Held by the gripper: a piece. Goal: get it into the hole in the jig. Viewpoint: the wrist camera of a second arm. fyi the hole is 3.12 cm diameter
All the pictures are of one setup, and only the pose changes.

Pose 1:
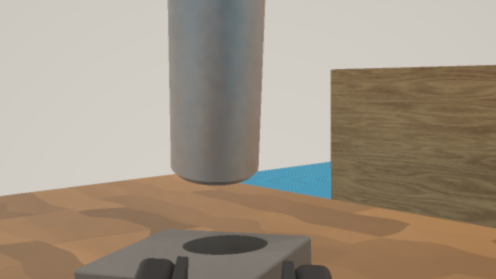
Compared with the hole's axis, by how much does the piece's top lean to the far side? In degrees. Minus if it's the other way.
-13

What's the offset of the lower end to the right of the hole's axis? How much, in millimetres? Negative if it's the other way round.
-3

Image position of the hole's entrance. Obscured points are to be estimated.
(225, 244)

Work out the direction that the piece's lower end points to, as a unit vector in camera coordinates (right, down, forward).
[-0.03, 0.88, 0.48]

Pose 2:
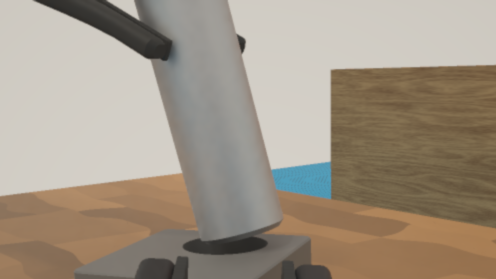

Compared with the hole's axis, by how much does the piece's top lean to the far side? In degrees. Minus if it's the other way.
6

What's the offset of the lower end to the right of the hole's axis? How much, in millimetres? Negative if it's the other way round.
7

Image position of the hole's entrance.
(225, 244)

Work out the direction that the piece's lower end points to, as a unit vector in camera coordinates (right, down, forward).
[0.26, 0.95, 0.18]

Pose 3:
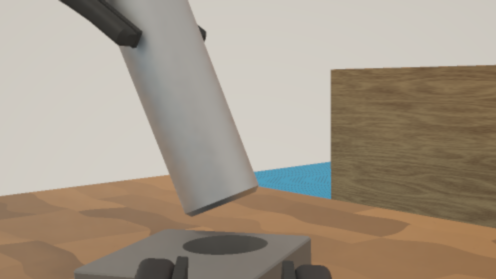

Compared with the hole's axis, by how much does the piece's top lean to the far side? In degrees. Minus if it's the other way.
10

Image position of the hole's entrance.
(225, 244)

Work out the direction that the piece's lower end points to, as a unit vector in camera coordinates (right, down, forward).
[0.36, 0.92, 0.12]
